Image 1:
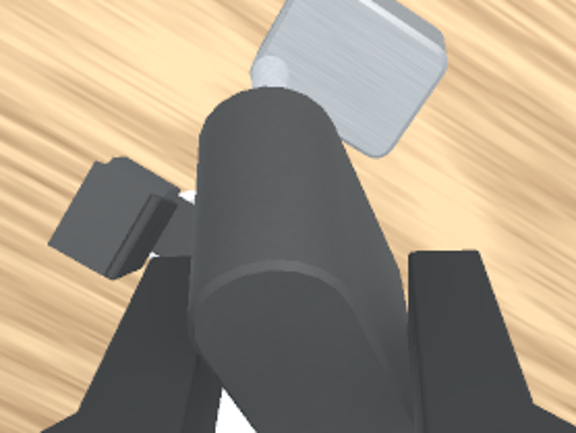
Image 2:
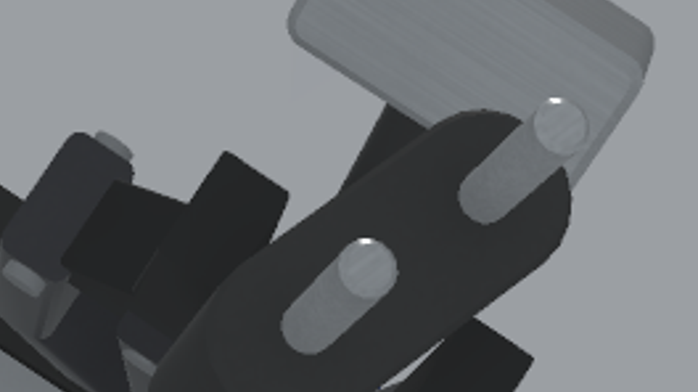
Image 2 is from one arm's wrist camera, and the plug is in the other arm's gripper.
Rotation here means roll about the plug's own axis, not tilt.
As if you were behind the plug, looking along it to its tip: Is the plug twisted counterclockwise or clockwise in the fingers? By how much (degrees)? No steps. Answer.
19° counterclockwise
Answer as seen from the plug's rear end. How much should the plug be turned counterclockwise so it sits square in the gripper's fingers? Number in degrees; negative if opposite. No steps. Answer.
-19
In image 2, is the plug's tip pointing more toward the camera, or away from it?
Toward
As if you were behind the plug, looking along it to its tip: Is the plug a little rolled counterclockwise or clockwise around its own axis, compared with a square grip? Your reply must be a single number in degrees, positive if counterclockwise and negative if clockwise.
+19
